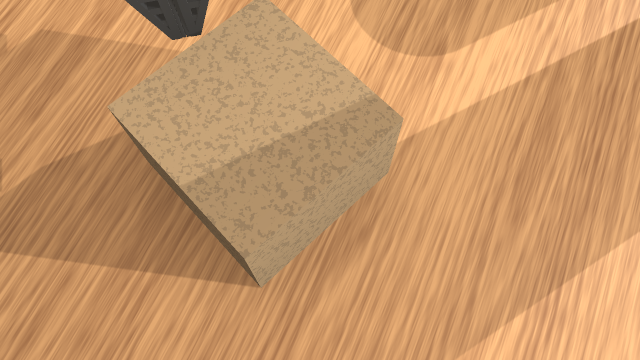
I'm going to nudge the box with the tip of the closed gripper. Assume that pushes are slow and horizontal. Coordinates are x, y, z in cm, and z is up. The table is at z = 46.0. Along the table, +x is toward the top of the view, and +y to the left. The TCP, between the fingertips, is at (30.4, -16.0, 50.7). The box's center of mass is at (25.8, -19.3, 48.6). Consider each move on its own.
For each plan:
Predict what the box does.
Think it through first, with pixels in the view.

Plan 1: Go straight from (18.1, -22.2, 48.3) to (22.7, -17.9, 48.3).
Center of mass: (261, 142)
Path: (333, 329) to (226, 213)
Looking along the push, its line passes 3.1 cm left of the center of mass.
Pushing on the left turns it clockwise.
Answer: It slides, and turns clockwise by about 30° (seen from above).

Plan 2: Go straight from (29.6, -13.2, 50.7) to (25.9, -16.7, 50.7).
Center of mass: (261, 142)
Path: (113, 37) to (189, 116)
Looking along the push, its line passes 1.8 cm right of the center of mass.
Pushing on the right turns it counterclockwise.
Answer: It slides, and turns counterclockwise by about 15° (seen from above).

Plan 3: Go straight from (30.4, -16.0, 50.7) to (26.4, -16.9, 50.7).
Center of mass: (261, 142)
Path: (184, 22) to (197, 105)
Looking along the push, its line passes 2.1 cm right of the center of mass.
Pushing on the right turns it counterclockwise.
Answer: It slides, and turns counterclockwise by about 15° (seen from above).

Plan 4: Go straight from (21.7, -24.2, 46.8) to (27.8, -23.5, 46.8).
Center of mass: (261, 142)
Path: (377, 248) to (357, 120)
Looking along the push, its line passes 4.4 cm right of the center of mass.
Pushing on the right turns it counterclockwise.
Answer: It slides, and turns counterclockwise by about 40° (seen from above).

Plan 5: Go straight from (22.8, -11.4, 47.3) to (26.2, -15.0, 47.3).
Center of mass: (261, 142)
Path: (78, 219) to (171, 147)
Looking along the push, its line passes 3.2 cm left of the center of mass.
Pushing on the left turns it clockwise.
Answer: It slides, and turns clockwise by about 25° (seen from above).

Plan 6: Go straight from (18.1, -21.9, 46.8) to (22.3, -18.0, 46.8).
Center of mass: (261, 142)
Path: (325, 334) to (234, 235)
Looking along the push, its line passes 3.3 cm left of the center of mass.
Pushing on the left turns it clockwise.
Answer: It slides, and turns clockwise by about 25° (seen from above).
